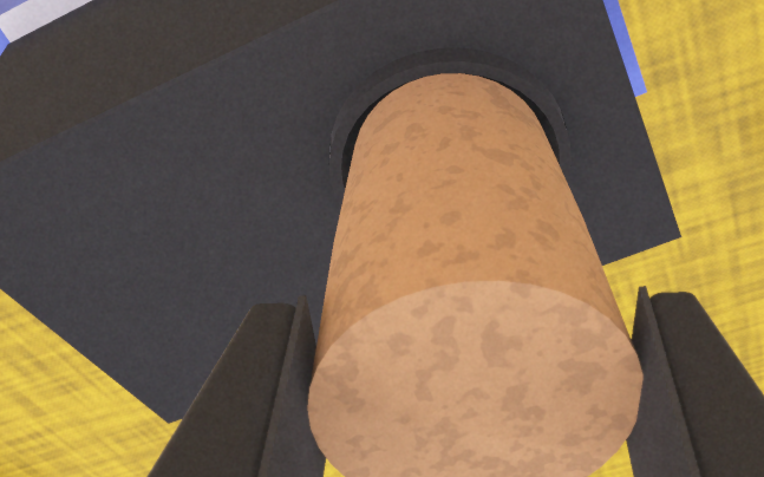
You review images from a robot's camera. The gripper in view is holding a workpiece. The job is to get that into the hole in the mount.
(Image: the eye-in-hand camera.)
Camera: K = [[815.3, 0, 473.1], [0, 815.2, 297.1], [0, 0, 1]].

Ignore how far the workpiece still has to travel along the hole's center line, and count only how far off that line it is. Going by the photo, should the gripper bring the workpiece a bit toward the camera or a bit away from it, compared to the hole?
A bit away from the camera, 2 mm.
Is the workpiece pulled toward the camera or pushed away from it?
pulled
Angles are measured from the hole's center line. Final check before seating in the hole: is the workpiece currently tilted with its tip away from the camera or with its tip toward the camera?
It is tilted with its tip 5° away from the camera.
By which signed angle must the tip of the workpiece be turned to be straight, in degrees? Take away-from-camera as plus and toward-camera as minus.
-5°
